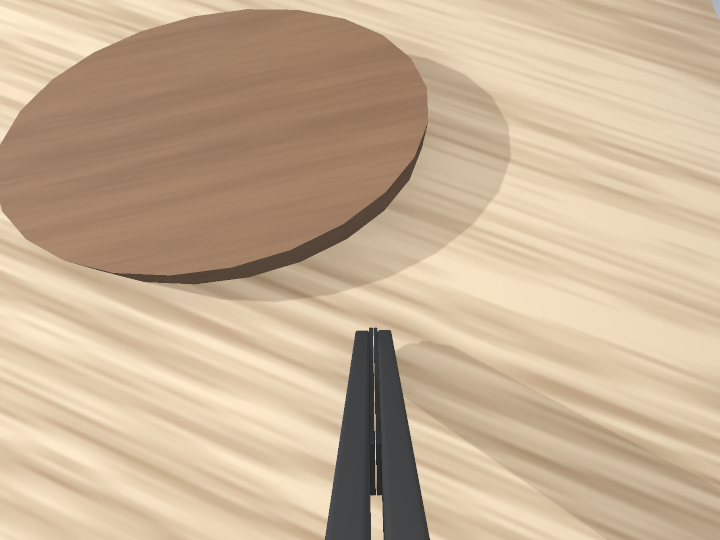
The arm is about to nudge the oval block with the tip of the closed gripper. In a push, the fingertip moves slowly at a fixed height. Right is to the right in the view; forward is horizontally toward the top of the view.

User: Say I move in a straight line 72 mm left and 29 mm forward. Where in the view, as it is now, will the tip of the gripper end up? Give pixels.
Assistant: (143, 254)

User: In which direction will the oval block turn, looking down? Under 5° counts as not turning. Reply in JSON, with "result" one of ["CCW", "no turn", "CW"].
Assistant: {"result": "CW"}
